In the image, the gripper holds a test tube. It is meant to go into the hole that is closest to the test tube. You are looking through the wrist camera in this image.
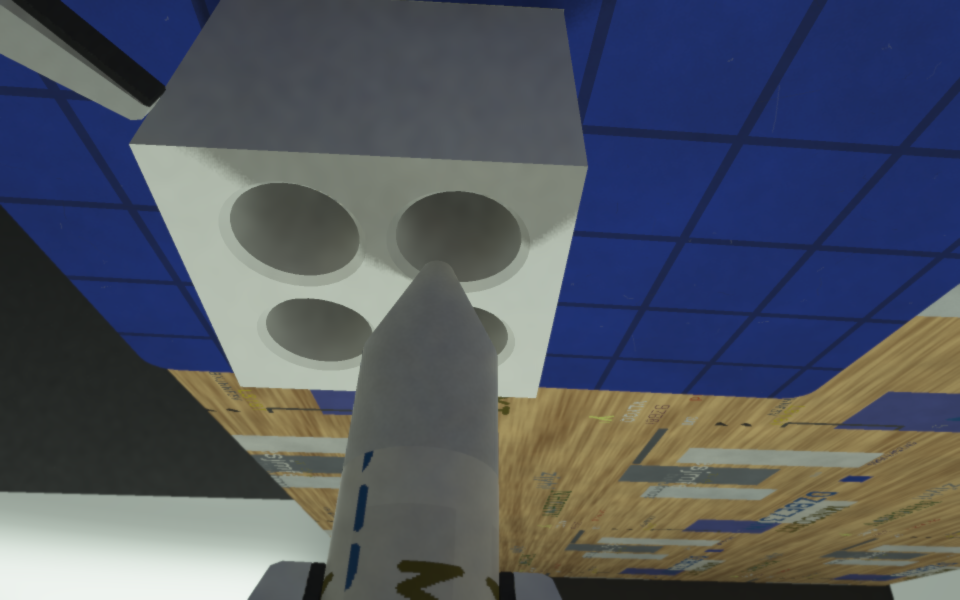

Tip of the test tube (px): (437, 270)
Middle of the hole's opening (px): (458, 246)
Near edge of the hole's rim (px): (462, 197)
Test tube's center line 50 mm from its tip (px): (421, 472)
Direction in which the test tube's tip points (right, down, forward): [0.01, -0.76, 0.65]
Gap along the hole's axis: 6.2 mm
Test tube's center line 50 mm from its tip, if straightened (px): (421, 472)
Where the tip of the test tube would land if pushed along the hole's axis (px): (439, 252)

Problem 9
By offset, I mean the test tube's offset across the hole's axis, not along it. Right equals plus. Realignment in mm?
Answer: 4.4 mm

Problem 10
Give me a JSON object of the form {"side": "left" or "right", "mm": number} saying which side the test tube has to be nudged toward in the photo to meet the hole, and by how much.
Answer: {"side": "right", "mm": 4.4}

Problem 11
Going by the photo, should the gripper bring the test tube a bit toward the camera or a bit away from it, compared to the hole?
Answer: A bit toward the camera, 2.5 mm.
